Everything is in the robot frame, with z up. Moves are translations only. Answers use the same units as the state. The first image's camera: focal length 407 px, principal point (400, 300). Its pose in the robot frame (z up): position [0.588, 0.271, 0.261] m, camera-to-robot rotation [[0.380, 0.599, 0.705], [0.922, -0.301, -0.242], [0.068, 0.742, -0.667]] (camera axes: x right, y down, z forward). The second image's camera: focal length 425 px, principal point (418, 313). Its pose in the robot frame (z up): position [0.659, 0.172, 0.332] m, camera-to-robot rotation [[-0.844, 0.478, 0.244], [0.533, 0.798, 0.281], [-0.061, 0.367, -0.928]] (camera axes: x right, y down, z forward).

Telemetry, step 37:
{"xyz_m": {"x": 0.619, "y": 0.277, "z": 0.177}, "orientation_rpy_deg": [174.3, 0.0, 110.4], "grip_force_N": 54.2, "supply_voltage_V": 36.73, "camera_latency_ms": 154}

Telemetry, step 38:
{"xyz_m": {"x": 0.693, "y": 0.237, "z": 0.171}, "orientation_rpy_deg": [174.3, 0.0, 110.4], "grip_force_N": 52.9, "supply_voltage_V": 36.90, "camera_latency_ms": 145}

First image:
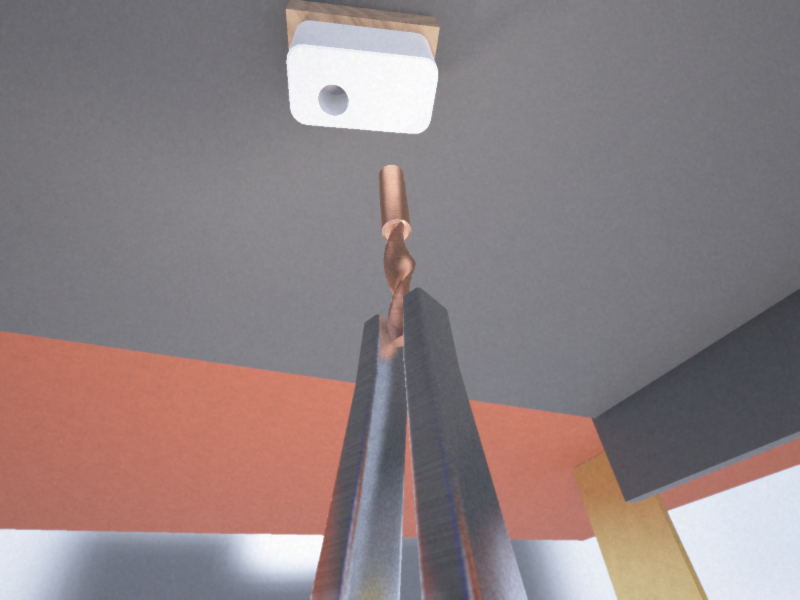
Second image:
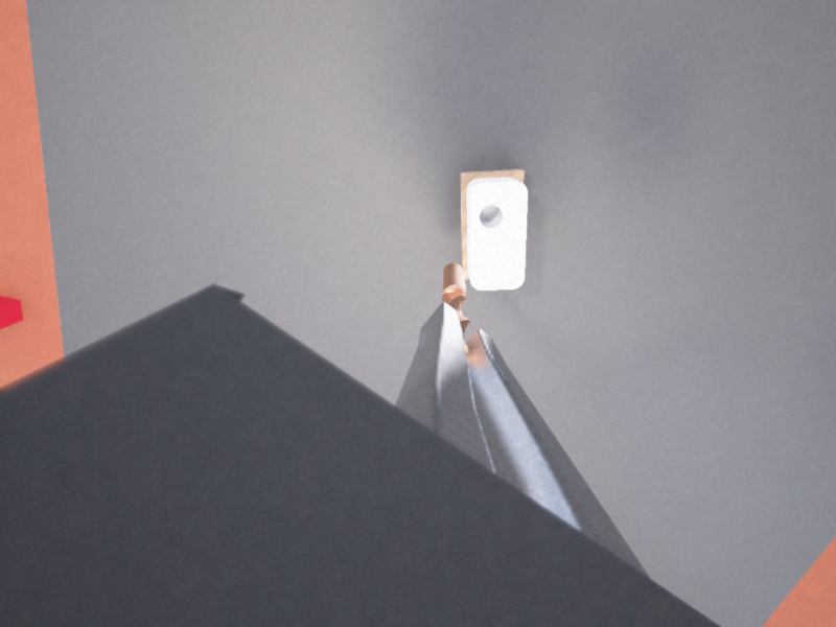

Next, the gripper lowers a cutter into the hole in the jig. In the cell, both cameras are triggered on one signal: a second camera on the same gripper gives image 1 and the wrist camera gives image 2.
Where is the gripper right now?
{"x": 0.693, "y": 0.237, "z": 0.171}
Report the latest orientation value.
[174.3, 0.0, 110.4]
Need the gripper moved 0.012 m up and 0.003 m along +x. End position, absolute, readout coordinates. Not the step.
{"x": 0.696, "y": 0.237, "z": 0.183}
